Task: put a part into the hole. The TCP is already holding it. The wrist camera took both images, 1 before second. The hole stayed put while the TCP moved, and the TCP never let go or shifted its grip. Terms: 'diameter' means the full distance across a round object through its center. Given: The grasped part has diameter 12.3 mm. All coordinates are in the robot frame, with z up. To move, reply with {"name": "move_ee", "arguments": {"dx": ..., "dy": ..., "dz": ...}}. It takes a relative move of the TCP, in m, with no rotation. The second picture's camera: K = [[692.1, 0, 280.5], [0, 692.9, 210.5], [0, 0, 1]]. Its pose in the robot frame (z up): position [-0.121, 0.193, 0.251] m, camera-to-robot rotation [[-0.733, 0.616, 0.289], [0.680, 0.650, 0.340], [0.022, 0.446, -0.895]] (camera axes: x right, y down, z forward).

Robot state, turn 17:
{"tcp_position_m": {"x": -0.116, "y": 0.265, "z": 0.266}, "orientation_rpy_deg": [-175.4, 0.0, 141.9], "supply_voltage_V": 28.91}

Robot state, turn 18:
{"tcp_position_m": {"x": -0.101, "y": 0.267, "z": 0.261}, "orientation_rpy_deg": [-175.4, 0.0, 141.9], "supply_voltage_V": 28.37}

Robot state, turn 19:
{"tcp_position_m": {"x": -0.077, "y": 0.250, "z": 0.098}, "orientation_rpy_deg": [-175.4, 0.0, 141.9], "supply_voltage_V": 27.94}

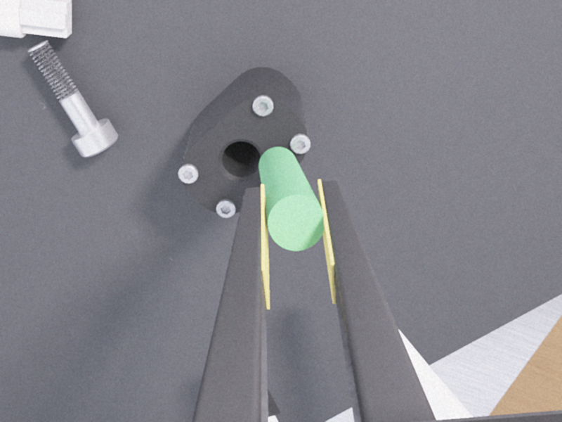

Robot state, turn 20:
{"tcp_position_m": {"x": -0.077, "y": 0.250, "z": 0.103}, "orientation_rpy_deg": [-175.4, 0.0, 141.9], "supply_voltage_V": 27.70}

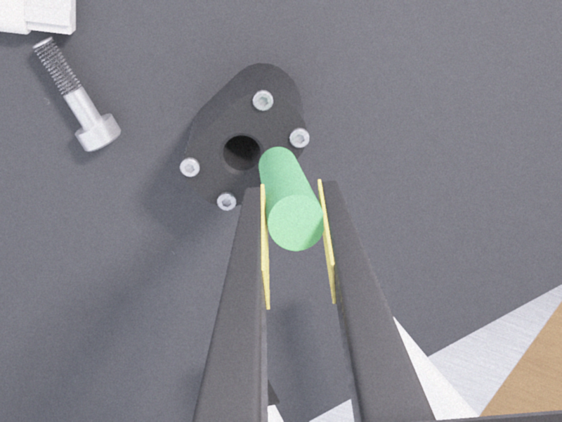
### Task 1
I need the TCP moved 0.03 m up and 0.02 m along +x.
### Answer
{"name": "move_ee", "arguments": {"dx": 0.020, "dy": 0.000, "dz": 0.030}}
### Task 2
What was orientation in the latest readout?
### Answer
[-175.4, 0.0, 141.9]
